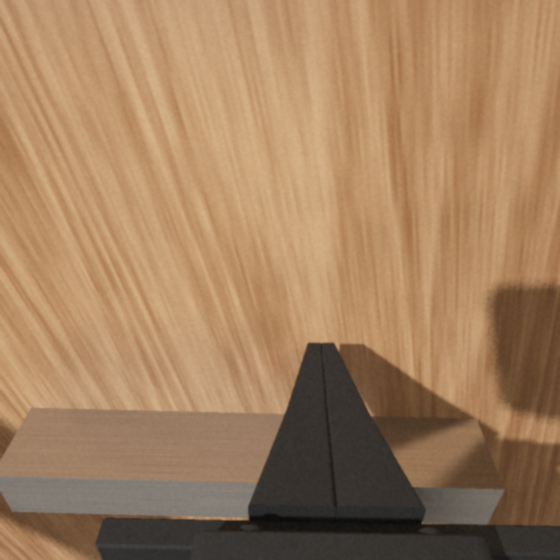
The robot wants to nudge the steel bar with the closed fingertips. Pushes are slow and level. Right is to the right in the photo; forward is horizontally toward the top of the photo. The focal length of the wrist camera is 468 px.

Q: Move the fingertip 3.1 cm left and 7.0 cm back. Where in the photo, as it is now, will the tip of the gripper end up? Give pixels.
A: (232, 480)

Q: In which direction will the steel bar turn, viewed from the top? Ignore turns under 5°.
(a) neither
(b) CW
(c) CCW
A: a
